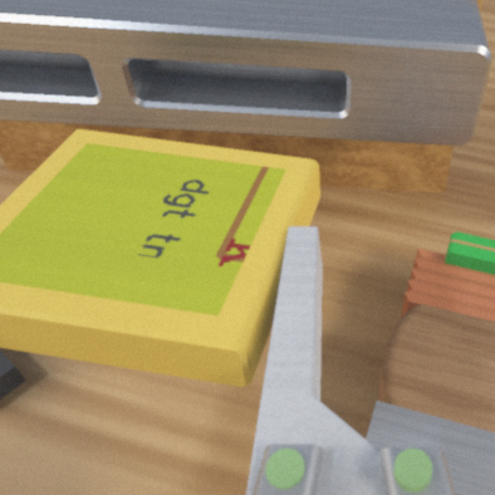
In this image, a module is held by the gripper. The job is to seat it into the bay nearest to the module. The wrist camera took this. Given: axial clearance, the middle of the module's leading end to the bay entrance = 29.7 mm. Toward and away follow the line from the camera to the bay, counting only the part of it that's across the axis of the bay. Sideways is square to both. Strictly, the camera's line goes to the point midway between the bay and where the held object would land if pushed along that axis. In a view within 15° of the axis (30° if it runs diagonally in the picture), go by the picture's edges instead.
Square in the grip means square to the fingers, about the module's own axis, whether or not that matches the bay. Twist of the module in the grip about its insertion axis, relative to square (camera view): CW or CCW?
CW
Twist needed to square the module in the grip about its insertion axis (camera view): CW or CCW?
CCW
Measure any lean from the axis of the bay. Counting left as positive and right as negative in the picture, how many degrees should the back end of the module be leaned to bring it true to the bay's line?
-9°
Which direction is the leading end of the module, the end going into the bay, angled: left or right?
right
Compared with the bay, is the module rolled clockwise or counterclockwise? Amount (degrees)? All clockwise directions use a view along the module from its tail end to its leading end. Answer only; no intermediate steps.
2° counterclockwise
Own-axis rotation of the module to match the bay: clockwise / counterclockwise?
Clockwise
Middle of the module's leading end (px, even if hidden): (199, 163)
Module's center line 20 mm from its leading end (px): (158, 226)
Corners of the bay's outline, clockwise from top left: (124, 61), (347, 74), (345, 115), (136, 103)
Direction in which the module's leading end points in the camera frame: [0.15, -0.66, 0.74]
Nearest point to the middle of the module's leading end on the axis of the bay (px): (214, 165)
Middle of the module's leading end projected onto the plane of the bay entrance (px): (226, 87)
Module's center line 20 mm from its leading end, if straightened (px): (175, 232)
